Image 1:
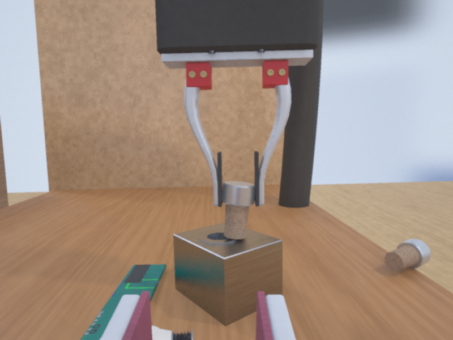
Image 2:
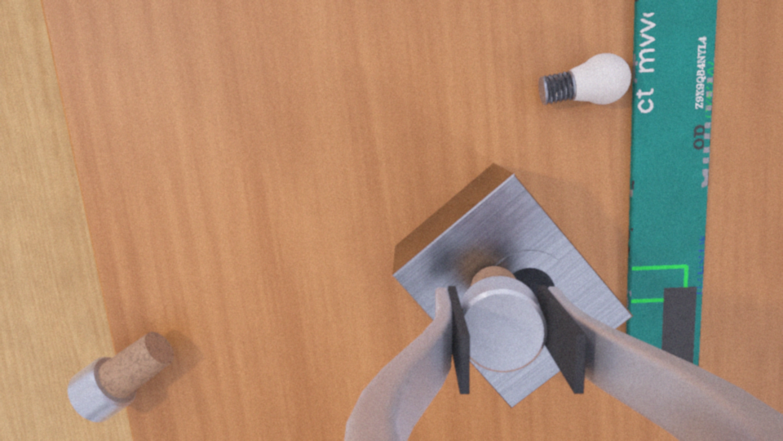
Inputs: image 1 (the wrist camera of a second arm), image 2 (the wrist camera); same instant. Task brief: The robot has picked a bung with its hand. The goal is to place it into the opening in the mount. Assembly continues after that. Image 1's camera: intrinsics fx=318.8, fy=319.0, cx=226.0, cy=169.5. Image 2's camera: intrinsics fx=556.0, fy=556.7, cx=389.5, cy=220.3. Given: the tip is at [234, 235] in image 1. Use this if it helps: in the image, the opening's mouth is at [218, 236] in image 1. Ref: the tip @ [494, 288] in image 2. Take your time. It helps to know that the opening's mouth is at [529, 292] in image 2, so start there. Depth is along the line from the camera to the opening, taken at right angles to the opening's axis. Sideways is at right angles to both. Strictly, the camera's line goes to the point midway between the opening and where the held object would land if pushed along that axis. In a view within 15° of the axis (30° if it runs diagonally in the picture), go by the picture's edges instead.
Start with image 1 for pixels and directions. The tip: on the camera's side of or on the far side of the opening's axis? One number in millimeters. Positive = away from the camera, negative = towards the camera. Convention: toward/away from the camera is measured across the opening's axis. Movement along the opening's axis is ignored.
-2.4
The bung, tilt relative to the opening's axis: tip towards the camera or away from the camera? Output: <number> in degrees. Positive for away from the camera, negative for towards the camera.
0
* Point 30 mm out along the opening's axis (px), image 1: [217, 198]
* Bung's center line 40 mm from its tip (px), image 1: [239, 184]
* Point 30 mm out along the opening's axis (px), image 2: [550, 323]
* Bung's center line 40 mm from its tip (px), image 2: [501, 331]
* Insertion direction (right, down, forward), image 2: [0.03, -0.18, 0.98]
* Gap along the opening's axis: 1.0 mm
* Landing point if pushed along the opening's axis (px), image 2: [493, 288]
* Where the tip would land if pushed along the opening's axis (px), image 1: [234, 236]
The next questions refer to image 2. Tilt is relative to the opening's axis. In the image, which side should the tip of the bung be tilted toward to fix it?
Left
